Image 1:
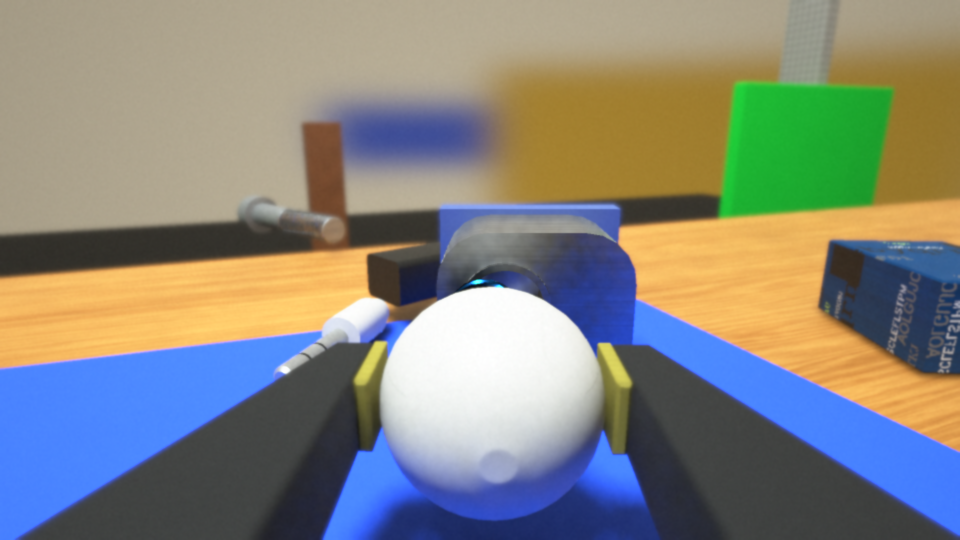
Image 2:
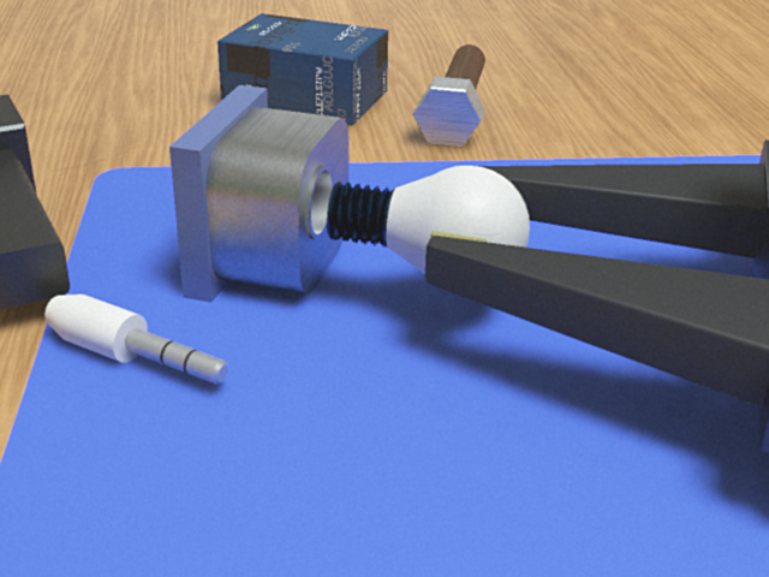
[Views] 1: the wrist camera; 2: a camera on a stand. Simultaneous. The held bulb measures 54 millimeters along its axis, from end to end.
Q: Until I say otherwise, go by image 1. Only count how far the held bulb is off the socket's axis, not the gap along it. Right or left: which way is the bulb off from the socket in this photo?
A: It's off to the left.
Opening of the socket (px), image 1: (505, 309)
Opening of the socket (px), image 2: (321, 202)
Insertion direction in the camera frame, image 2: [-0.96, -0.16, 0.22]
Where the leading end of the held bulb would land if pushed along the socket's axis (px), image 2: (316, 207)
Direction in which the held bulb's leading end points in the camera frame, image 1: [-0.02, -0.27, 0.96]
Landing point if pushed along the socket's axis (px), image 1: (484, 306)
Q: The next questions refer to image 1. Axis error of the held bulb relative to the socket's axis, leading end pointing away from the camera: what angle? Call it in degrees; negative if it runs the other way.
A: -1
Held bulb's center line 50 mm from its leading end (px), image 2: (512, 234)
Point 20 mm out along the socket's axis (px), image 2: (389, 212)
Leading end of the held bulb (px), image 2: (333, 210)
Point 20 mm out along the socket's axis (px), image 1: (507, 342)
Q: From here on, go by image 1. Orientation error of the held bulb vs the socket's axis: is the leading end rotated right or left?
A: Left
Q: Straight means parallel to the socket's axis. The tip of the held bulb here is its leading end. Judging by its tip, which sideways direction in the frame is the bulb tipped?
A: Left
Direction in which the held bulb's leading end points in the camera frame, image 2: [-0.97, -0.15, 0.17]
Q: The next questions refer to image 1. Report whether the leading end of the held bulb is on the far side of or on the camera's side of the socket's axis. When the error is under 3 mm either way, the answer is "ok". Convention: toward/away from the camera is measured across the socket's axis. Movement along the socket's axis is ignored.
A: ok
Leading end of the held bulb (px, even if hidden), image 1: (484, 313)
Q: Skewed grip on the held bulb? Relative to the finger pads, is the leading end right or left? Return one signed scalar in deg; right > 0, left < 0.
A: -3
